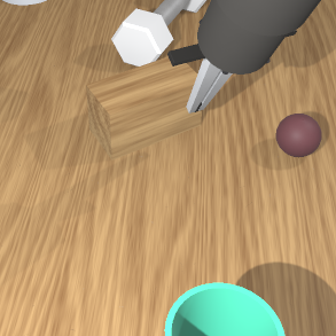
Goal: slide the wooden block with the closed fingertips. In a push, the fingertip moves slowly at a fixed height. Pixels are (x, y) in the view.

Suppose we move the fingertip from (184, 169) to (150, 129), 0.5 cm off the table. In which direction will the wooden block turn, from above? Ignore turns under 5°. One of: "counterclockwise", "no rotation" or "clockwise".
no rotation
